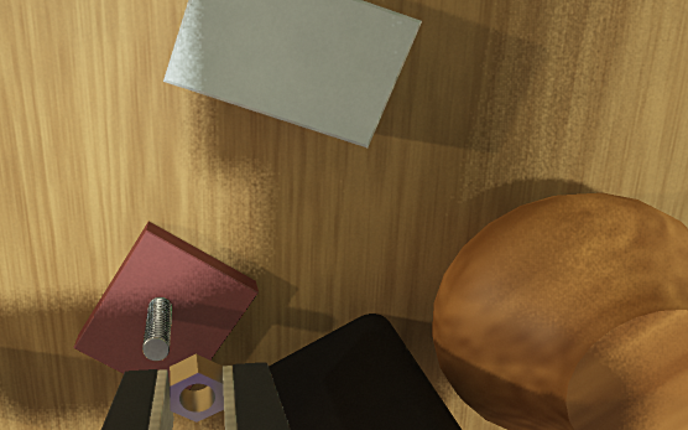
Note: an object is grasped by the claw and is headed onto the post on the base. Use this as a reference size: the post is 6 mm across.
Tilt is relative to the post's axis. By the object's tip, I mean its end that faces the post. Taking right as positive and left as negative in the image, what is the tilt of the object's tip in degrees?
-4°
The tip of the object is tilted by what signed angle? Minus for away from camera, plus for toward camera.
+4°
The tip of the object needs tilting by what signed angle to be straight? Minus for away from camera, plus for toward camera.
-4°
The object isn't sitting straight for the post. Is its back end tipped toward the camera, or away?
Away
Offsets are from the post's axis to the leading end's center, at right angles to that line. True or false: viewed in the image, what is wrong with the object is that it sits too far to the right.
True
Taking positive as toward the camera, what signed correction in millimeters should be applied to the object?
-3.9 mm
